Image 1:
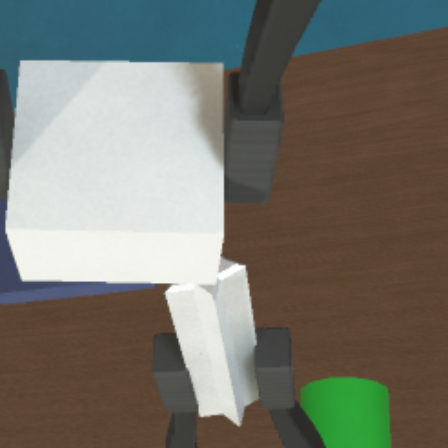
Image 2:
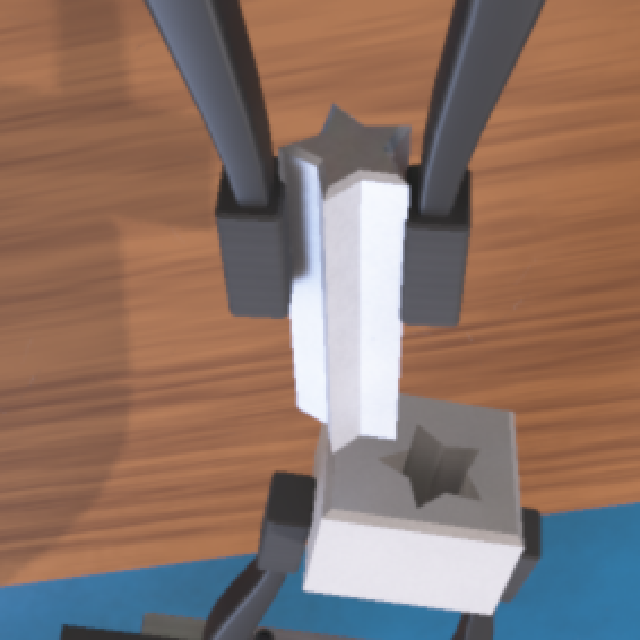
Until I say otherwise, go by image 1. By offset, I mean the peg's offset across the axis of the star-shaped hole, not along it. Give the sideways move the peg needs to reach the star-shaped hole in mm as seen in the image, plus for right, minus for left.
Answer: -16 mm
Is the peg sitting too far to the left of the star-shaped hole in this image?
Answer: No
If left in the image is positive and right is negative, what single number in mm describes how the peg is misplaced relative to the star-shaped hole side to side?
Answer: -16 mm
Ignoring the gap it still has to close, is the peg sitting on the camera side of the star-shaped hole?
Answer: Yes
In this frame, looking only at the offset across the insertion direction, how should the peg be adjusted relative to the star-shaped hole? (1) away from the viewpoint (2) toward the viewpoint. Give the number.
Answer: 1
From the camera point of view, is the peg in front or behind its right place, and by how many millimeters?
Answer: In front, 4 mm
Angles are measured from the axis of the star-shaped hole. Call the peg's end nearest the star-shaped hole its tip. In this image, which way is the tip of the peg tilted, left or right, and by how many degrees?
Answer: Left, 10 degrees
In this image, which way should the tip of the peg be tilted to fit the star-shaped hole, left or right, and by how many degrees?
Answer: Right, 10 degrees
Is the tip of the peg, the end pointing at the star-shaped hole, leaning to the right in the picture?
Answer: No
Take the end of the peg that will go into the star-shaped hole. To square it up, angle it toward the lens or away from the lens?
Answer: Toward the lens
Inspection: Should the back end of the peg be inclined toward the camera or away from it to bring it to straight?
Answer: The back end should be inclined 11° away from the camera.
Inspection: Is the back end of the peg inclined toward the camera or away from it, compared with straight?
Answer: The back end is inclined 11° toward the camera.
